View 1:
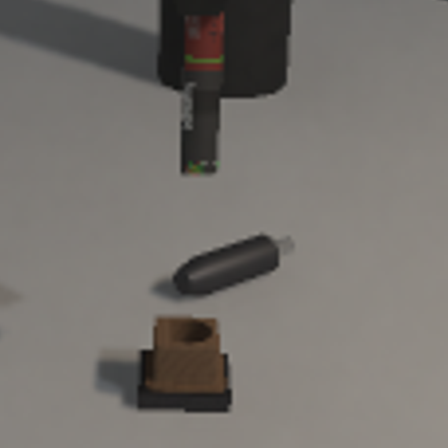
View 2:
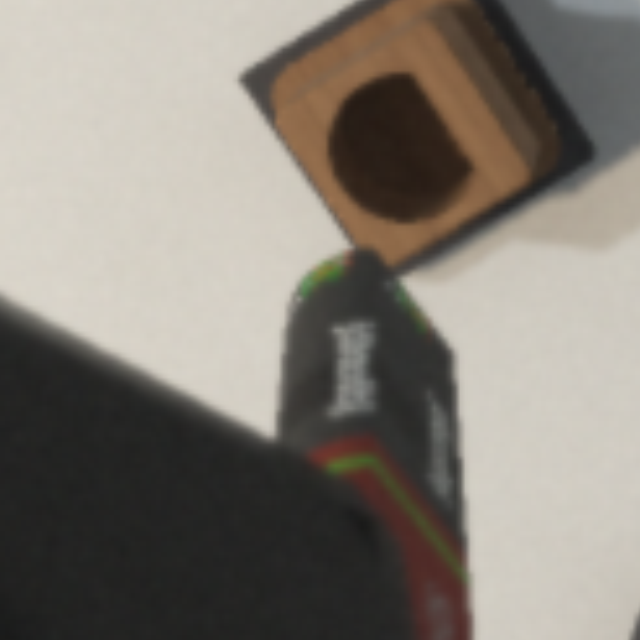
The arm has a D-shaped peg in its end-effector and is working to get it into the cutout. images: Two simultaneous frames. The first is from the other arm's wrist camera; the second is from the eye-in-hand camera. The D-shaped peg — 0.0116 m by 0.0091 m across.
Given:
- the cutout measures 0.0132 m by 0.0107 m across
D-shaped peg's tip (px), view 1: [193, 170]
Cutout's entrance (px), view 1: [186, 331]
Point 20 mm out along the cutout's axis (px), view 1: [190, 259]
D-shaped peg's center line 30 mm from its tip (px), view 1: [198, 48]
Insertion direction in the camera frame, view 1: [-0.02, 0.93, 0.37]
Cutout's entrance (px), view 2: [405, 148]
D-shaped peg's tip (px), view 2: [373, 326]
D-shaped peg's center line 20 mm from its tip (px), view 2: [372, 479]
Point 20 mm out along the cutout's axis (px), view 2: [380, 205]
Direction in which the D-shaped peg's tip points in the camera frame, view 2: [-0.13, -0.39, 0.91]
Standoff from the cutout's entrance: 42.3 mm
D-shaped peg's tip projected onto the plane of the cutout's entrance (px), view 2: [427, 179]
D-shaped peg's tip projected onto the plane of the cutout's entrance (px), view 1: [186, 325]
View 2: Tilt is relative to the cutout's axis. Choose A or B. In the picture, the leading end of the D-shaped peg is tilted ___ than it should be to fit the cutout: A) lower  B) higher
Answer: B
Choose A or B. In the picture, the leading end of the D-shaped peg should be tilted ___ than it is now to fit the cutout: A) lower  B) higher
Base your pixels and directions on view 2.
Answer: A
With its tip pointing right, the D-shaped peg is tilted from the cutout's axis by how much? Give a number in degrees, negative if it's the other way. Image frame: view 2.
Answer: -5.5
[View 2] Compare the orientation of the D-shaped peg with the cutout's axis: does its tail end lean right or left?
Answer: Right
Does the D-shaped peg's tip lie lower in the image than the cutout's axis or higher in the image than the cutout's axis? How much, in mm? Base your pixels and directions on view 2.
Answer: Lower, 2.7 mm
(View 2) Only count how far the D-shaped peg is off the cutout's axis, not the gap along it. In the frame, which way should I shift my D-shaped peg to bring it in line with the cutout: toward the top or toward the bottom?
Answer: top
